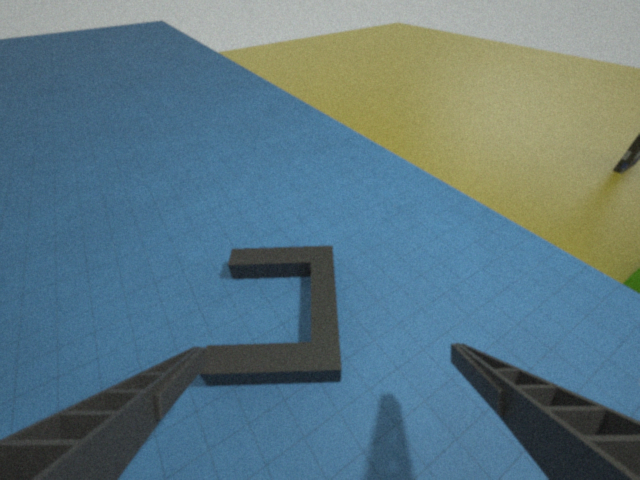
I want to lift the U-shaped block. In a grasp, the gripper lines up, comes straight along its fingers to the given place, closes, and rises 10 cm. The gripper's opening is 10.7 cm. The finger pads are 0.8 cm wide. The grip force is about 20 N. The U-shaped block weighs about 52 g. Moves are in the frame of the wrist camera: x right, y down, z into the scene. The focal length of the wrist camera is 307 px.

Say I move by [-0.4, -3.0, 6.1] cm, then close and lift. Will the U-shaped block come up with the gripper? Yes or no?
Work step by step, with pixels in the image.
Open fingertips: [235, 272] and [402, 269]
Their height above the table: 2.9 cm
Way in: clear.
Between the pads: nothing. They close 1.2 cm to the side of it.
Answer: No
